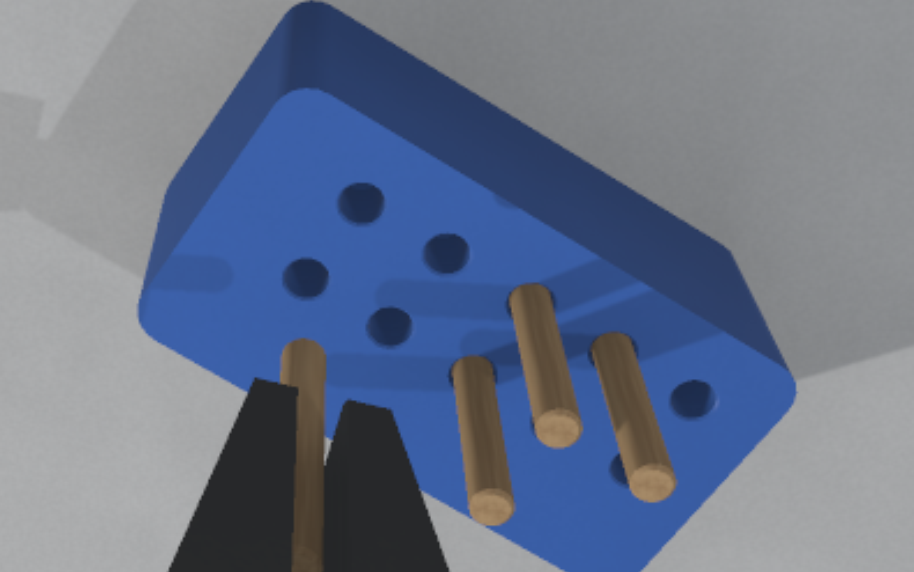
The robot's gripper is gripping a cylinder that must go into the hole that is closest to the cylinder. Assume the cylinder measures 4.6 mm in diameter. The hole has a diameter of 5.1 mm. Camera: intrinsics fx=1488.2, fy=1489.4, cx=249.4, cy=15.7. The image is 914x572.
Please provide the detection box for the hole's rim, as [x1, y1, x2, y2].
[284, 259, 329, 299]

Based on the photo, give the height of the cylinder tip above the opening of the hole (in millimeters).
15.2 mm

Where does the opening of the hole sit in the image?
(306, 279)

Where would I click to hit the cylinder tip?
(303, 355)

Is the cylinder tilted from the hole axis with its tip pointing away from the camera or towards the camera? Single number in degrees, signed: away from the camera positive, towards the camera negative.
0.0

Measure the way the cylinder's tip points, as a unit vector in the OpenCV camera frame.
[0.06, -0.35, 0.94]

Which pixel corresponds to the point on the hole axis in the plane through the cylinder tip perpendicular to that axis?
(303, 354)

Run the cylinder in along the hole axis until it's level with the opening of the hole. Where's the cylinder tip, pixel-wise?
(307, 279)

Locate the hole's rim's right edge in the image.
(329, 280)

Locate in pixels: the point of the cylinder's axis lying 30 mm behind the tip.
(295, 553)

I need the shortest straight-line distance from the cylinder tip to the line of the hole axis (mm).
0.1 mm
